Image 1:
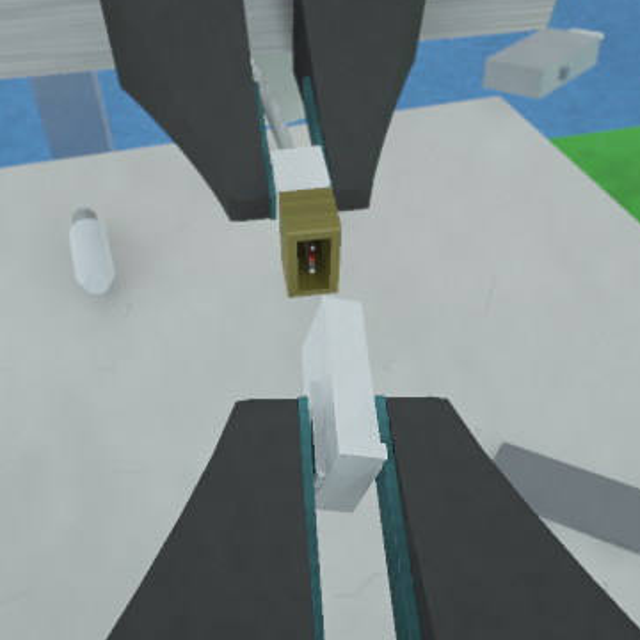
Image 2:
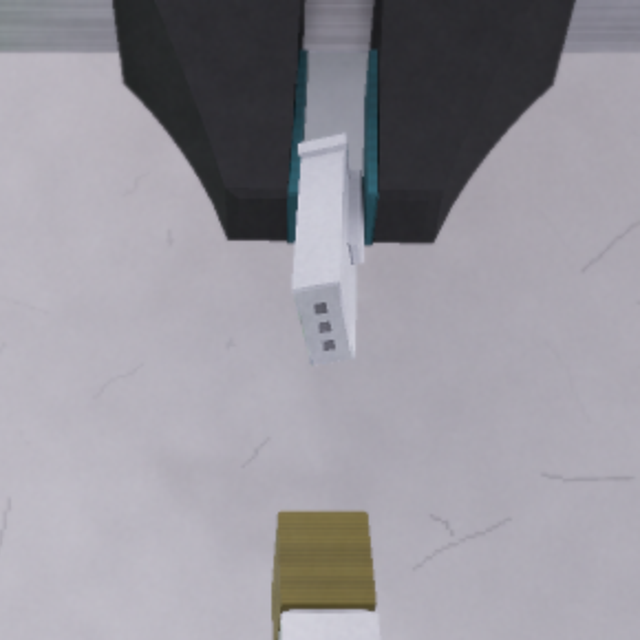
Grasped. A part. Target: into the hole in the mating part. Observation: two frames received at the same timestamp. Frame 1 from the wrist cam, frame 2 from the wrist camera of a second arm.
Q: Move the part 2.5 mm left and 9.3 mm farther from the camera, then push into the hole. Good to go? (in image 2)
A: No. Tilt the part's back end 5° left, pivoting on its tip. Roll it 16° counterclockwise, as seen from its back end. Then make that move, and push it straight in.
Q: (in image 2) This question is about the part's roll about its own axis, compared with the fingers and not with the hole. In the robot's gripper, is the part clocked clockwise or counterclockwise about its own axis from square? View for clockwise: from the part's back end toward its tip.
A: clockwise
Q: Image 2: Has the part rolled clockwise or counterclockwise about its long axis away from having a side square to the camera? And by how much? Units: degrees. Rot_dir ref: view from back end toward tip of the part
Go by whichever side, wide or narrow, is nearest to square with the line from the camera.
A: clockwise, 12°
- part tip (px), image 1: (329, 325)
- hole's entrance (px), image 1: (314, 265)
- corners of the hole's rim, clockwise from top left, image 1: (297, 241), (331, 237), (329, 288), (297, 291)
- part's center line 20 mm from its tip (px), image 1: (342, 449)
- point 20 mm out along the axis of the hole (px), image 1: (333, 356)
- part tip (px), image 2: (324, 327)
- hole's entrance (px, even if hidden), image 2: (316, 551)
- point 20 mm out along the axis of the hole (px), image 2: (307, 410)
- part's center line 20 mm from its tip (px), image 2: (329, 210)
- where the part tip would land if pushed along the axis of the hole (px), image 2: (337, 492)
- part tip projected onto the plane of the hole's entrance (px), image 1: (306, 219)
